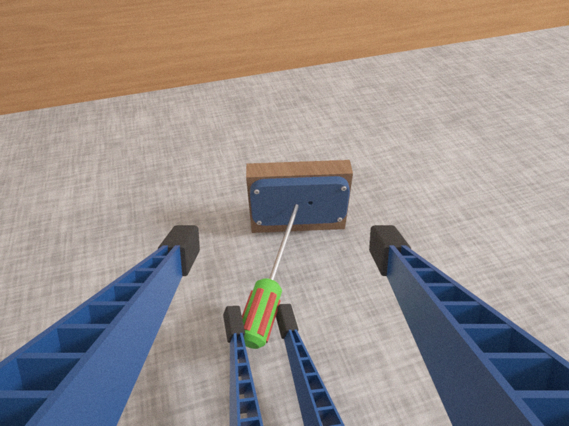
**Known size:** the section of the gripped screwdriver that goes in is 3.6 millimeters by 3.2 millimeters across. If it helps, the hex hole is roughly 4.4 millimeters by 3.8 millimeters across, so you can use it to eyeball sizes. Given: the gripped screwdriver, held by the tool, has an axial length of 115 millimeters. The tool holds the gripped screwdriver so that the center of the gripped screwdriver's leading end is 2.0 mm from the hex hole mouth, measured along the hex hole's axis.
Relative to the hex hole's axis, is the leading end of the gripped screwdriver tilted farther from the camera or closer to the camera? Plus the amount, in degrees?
4° closer
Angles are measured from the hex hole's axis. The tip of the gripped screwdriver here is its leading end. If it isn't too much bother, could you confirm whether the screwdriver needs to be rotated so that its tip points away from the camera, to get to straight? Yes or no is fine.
Yes
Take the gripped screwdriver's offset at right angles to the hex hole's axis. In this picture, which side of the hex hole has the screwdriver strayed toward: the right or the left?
It has strayed toward the left.
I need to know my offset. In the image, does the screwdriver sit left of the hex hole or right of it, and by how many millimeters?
Left of it, 10.8 mm
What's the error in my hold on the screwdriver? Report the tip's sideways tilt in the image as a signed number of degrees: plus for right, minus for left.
19°
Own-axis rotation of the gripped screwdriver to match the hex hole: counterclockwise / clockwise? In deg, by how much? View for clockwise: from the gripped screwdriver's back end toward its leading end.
Hard to tell from this view: probably between 30° clockwise and 42° counterclockwise. I'd look again from closer, or from another side.
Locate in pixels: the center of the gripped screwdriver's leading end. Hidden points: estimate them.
x=296, y=205
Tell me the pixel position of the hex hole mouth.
x=310, y=203
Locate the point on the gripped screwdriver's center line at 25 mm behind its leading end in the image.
x=288, y=230
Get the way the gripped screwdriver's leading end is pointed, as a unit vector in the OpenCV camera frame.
[0.27, -0.76, 0.59]
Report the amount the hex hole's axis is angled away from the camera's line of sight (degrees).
45
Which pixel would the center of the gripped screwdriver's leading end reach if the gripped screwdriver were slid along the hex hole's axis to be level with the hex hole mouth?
x=296, y=203
